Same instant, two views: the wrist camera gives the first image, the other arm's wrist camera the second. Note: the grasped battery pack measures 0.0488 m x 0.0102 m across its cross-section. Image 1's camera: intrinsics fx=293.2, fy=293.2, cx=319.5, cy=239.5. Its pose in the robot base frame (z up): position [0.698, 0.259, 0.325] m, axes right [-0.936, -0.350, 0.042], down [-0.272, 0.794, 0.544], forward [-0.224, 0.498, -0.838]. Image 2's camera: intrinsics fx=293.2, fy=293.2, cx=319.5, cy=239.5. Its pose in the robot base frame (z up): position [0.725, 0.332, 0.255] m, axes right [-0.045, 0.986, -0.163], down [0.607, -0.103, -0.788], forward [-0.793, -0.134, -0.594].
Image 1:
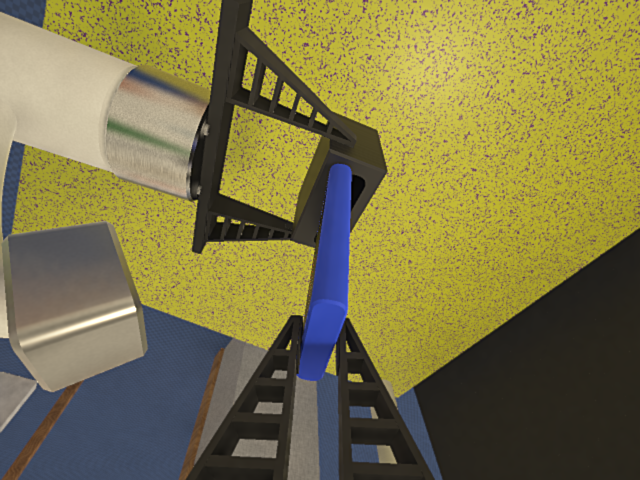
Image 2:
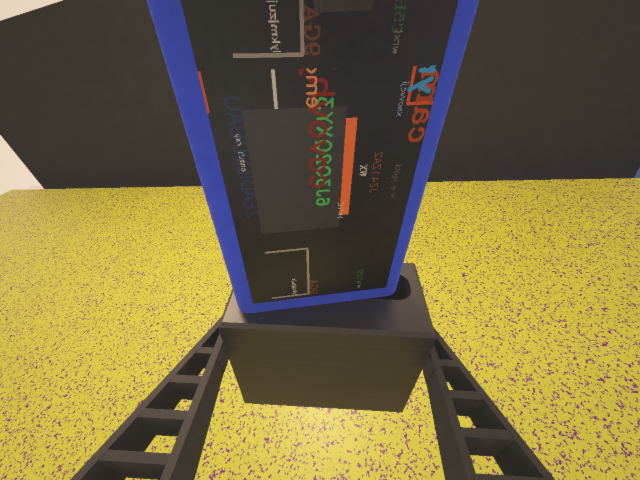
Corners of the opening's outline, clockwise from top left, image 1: [347, 171], [369, 179], [329, 249], [311, 243]
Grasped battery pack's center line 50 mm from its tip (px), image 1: [324, 279]
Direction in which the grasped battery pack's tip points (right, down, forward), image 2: [-0.01, 0.74, 0.67]
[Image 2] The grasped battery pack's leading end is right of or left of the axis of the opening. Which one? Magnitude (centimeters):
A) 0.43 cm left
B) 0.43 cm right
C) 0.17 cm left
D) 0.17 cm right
A
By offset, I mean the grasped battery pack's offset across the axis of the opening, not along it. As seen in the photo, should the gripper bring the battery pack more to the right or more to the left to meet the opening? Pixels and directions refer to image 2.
It should bring it more to the right.
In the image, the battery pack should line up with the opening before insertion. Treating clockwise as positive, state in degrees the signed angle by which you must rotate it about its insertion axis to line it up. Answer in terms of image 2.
+12°
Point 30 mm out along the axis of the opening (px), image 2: [336, 203]
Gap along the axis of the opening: 0.05 cm
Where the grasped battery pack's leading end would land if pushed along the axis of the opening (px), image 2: [318, 293]
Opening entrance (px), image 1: [337, 214]
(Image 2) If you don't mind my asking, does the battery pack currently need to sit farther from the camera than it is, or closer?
farther
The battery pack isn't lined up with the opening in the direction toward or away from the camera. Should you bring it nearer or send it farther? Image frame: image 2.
Farther
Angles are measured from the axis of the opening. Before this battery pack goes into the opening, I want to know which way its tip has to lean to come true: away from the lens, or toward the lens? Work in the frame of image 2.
Toward the lens
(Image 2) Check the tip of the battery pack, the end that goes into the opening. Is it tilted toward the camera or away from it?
Away from it
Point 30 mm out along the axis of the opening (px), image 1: [337, 254]
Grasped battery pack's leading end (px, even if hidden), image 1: [332, 206]
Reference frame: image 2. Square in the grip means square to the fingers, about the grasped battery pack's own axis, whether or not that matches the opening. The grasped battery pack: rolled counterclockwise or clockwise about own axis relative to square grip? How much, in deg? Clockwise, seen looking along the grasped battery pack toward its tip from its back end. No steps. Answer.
Clockwise, 8 degrees
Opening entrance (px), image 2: [332, 283]
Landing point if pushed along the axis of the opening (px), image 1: [332, 205]
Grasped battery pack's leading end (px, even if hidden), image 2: [318, 292]
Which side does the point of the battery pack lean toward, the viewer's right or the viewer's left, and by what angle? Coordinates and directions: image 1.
The viewer's right, 3°
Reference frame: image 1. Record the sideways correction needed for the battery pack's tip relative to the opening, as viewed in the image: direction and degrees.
Left, 3°
